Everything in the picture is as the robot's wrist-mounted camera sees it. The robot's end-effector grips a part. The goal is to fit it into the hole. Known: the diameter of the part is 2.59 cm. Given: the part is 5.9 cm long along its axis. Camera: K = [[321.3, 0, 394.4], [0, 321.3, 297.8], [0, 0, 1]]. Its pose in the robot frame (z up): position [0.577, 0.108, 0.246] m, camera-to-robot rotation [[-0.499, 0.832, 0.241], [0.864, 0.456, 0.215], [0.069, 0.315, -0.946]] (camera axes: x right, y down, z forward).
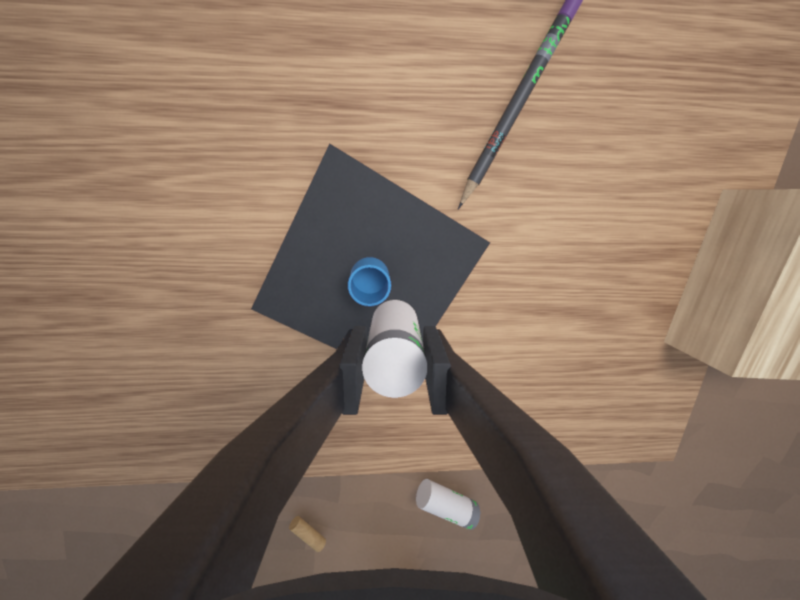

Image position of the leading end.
(394, 321)
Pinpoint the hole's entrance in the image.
(369, 285)
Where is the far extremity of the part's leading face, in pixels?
(396, 342)
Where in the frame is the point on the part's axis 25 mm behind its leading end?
(394, 337)
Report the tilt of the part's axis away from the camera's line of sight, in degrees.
18
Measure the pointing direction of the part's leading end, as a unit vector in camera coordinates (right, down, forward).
[0.00, -0.24, 0.97]
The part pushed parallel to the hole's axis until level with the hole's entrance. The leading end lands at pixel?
(390, 299)
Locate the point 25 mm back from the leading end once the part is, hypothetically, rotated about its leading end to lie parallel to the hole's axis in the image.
(398, 340)
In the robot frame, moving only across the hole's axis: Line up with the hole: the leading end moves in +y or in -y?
-y
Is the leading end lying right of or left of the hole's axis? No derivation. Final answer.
Right
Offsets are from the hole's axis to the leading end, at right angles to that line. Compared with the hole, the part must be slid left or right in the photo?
Left
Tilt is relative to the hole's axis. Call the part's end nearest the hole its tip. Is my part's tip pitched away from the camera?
Yes.
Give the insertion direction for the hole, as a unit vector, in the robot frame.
[0.00, 0.00, -1.00]
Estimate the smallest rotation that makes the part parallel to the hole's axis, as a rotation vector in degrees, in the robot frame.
[-6, 2, 0]
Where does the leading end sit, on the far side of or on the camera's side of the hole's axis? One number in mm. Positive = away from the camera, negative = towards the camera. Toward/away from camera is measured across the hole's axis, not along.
11.2
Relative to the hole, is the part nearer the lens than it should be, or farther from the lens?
Farther
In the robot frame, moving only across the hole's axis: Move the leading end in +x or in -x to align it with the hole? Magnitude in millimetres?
1.6 mm -x
